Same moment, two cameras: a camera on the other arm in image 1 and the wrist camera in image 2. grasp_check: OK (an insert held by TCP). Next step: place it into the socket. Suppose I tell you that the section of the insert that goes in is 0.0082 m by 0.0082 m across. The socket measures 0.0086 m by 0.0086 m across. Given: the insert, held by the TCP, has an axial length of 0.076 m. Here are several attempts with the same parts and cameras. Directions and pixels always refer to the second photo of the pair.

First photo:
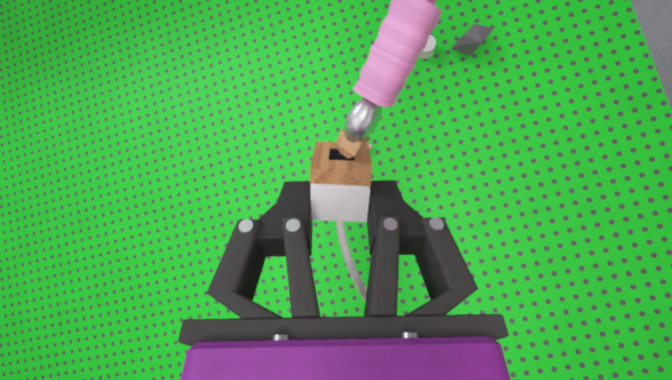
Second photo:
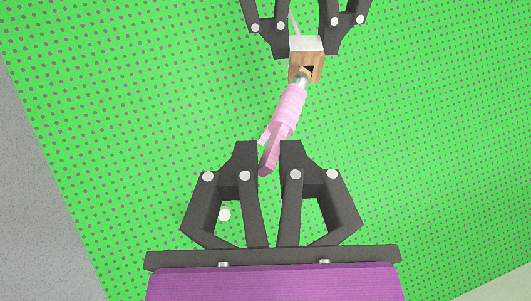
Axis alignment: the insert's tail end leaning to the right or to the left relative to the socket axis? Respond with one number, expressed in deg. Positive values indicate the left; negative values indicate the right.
20
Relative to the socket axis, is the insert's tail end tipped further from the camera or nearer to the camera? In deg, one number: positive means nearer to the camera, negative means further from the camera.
6
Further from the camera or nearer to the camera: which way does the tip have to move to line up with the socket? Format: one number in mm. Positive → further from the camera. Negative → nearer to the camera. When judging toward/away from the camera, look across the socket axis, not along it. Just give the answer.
2.4
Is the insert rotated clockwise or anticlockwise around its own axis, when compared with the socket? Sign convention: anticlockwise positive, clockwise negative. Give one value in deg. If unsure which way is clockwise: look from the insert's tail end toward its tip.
-27
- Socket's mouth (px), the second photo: (305, 71)

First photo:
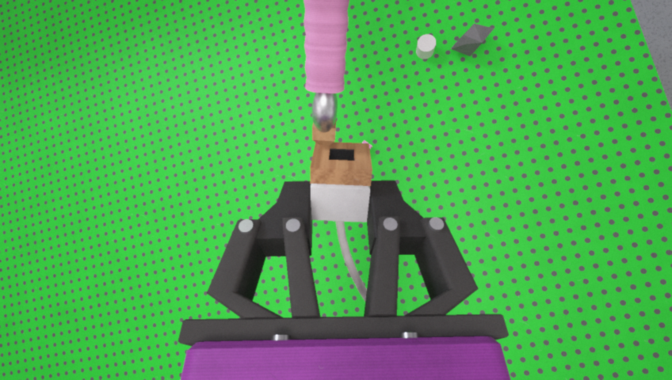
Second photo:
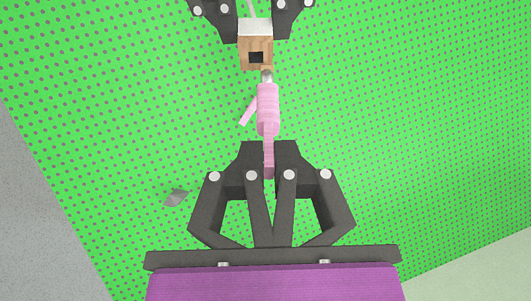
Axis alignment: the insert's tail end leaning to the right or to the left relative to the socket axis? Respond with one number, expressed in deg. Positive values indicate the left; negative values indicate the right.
1
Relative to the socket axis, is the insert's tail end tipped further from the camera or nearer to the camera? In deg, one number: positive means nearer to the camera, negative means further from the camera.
7
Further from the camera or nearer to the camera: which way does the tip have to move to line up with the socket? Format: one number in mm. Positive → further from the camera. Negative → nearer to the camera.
-6.9
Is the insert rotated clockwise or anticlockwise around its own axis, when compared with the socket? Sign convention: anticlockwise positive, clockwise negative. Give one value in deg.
0
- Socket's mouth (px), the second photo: (256, 57)

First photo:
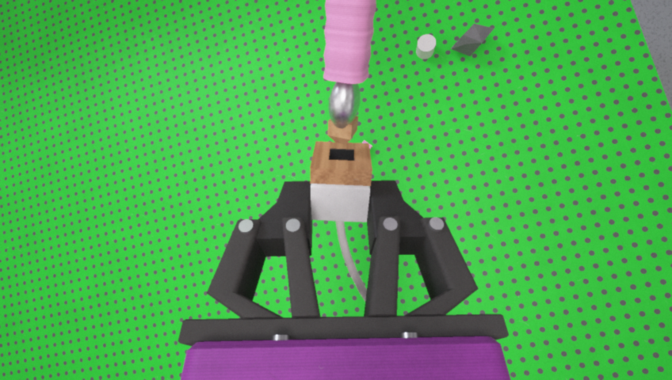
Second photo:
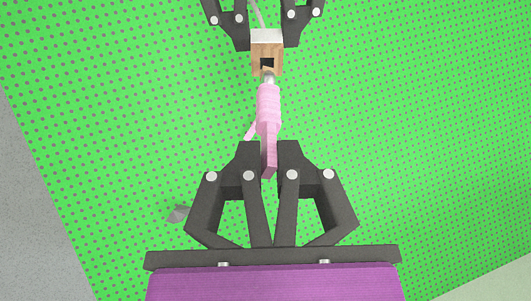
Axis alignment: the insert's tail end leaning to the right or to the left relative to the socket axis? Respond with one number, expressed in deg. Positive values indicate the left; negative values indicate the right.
1
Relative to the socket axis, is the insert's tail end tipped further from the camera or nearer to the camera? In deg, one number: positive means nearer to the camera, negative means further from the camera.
2
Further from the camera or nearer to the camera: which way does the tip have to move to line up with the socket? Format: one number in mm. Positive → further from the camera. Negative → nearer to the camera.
-0.2
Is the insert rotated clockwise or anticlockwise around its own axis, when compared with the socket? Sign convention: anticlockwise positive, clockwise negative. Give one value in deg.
-16
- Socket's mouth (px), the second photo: (267, 63)

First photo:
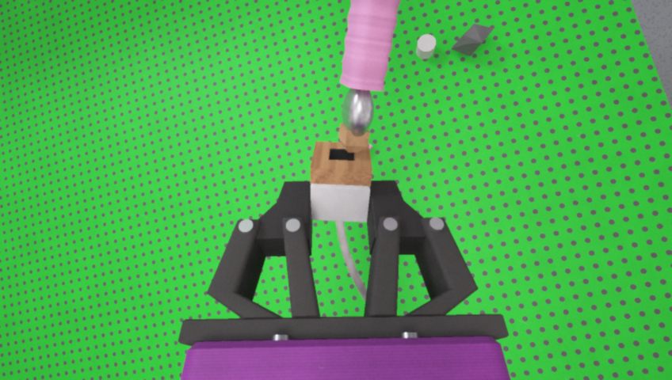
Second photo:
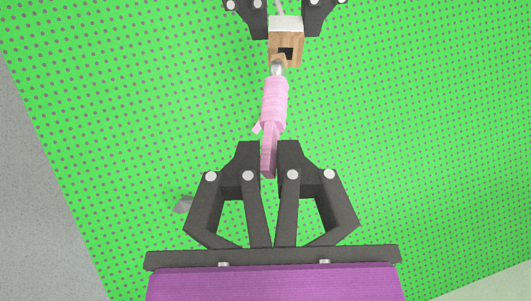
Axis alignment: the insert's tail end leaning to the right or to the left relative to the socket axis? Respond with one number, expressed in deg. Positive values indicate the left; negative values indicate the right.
6
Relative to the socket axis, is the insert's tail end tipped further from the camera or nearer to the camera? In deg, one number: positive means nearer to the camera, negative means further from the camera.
-5
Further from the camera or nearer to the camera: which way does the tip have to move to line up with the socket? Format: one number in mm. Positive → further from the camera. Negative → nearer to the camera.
1.0
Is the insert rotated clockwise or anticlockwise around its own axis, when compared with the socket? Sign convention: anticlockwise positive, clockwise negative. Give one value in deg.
18
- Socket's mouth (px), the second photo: (285, 54)

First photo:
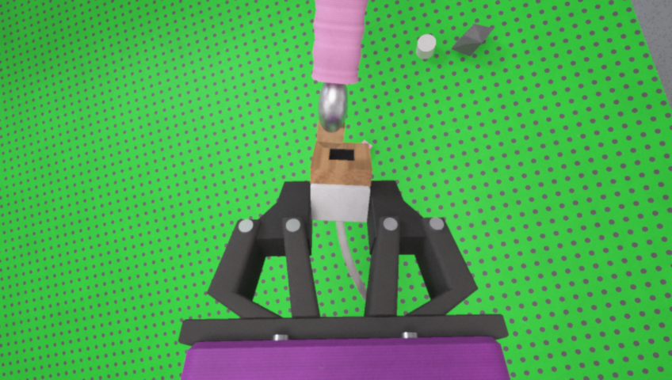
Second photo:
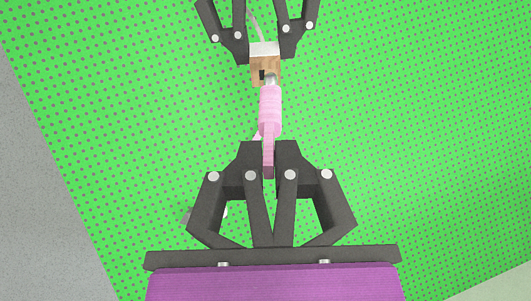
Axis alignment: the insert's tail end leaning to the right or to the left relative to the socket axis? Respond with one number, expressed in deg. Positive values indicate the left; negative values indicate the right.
3
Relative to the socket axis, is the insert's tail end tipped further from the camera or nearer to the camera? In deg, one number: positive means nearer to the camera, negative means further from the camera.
4
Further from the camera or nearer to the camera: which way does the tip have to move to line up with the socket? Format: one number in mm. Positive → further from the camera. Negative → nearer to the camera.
9.0
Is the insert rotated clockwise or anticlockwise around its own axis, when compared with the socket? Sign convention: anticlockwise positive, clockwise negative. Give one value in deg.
1
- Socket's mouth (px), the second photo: (265, 74)
